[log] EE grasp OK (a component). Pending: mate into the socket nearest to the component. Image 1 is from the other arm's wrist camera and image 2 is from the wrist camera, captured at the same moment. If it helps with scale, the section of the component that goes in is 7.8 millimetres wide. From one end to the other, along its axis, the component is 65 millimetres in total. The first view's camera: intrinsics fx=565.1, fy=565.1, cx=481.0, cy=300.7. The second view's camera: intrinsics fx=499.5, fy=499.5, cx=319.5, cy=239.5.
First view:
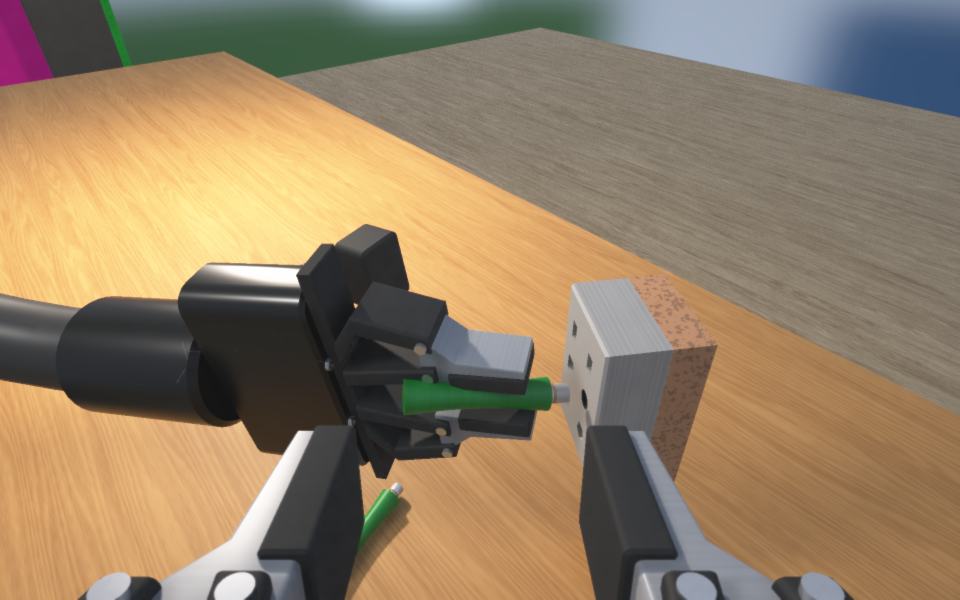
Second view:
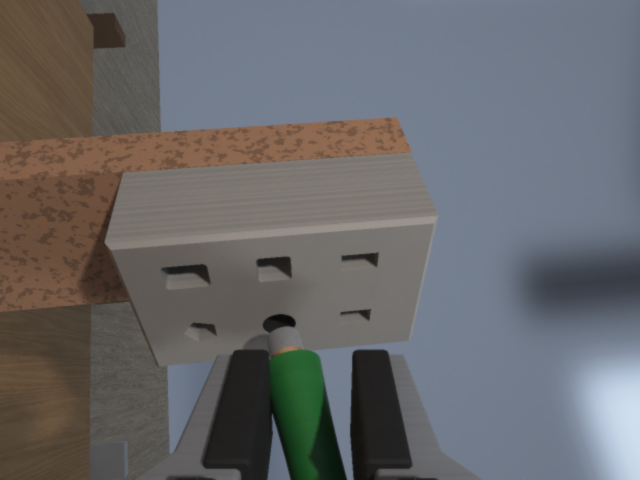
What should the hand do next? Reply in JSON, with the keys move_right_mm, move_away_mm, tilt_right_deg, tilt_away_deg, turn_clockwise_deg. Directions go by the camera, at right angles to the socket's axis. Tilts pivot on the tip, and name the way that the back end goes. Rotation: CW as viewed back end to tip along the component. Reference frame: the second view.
{"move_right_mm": -0.6, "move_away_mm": 3.8, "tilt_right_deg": -8, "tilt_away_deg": -1, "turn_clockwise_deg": 0}
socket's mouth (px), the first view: (584, 399)
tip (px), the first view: (566, 393)
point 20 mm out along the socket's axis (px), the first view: (535, 404)
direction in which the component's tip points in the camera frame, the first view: [0.98, 0.01, 0.21]
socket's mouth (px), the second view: (279, 324)
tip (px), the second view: (282, 336)
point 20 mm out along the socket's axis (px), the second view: (285, 399)
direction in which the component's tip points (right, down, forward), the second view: [-0.26, -0.69, 0.68]
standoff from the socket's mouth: 6 mm
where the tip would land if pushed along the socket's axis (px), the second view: (280, 314)
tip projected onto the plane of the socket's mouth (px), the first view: (581, 391)

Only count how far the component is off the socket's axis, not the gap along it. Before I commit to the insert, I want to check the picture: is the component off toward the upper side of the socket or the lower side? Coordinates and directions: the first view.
It's off toward the upper side in the picture.

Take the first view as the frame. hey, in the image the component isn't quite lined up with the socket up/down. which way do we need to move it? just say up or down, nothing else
down
